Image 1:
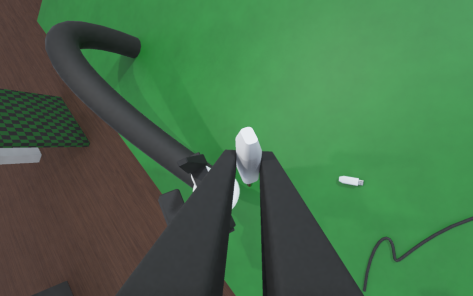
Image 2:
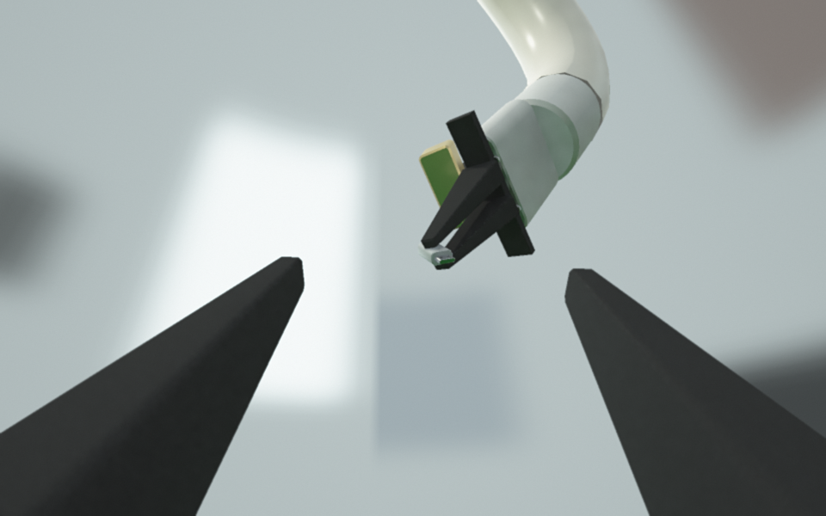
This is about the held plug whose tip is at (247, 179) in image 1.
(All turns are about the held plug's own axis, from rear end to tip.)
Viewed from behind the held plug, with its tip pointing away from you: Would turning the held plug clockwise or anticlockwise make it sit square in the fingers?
clockwise
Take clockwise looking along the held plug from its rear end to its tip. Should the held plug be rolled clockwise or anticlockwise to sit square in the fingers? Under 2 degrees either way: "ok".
clockwise
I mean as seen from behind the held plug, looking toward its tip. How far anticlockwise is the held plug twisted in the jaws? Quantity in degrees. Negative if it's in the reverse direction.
24.3
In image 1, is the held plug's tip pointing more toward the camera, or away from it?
away
